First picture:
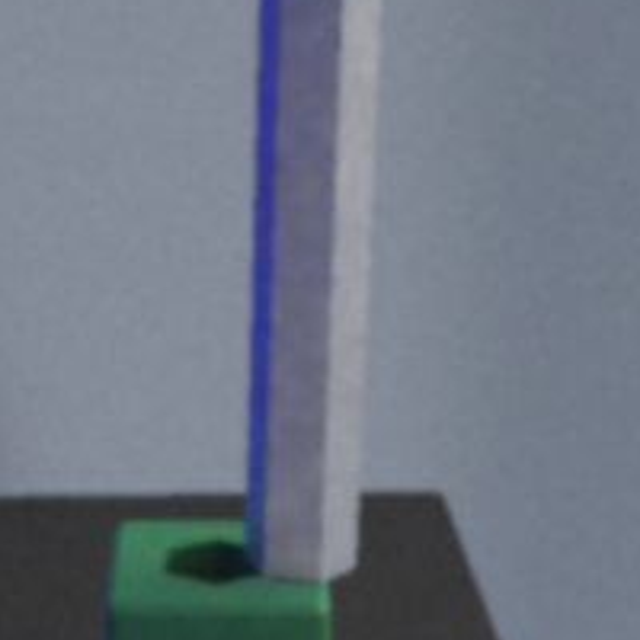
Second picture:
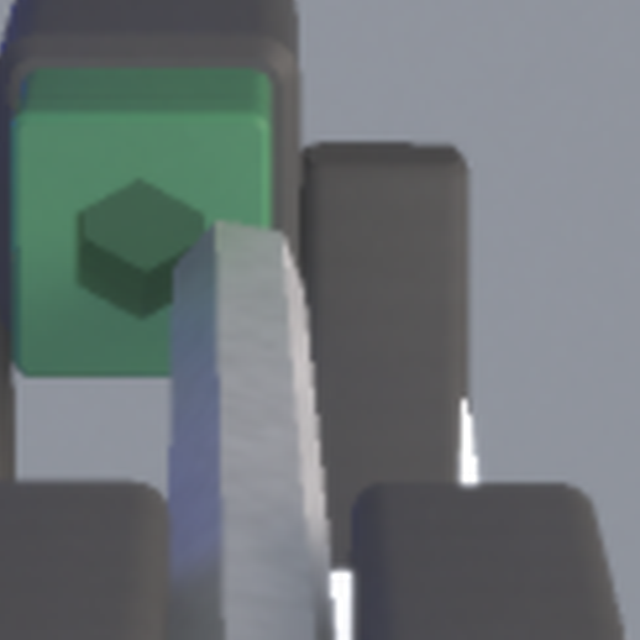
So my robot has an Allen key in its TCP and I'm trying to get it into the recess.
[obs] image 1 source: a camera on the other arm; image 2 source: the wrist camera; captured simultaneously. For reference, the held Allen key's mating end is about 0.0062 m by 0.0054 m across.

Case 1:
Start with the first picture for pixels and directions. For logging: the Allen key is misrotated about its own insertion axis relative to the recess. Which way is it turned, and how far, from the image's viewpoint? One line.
counterclockwise 20 degrees

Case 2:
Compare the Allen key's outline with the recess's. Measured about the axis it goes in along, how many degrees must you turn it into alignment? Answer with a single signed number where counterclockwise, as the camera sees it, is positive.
-20 degrees

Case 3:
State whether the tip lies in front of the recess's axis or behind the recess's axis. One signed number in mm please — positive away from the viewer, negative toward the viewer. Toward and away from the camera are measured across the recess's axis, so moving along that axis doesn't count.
-1.2

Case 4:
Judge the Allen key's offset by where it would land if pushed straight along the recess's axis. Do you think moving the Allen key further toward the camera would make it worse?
Yes

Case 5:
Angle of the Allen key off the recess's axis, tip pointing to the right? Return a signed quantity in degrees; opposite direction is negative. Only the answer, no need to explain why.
-1

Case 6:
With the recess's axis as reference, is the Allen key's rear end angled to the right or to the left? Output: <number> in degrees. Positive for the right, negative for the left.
1
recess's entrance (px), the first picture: (217, 561)
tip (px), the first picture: (299, 567)
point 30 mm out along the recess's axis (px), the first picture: (217, 18)
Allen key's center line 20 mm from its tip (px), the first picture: (311, 212)
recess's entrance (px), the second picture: (140, 249)
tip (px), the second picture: (238, 277)
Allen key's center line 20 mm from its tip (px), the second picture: (244, 426)
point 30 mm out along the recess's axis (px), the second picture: (114, 484)
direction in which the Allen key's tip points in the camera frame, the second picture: [0.00, -0.24, 0.97]
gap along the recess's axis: 0.2 mm
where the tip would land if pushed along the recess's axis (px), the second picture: (238, 276)
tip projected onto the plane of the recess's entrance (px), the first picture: (299, 570)
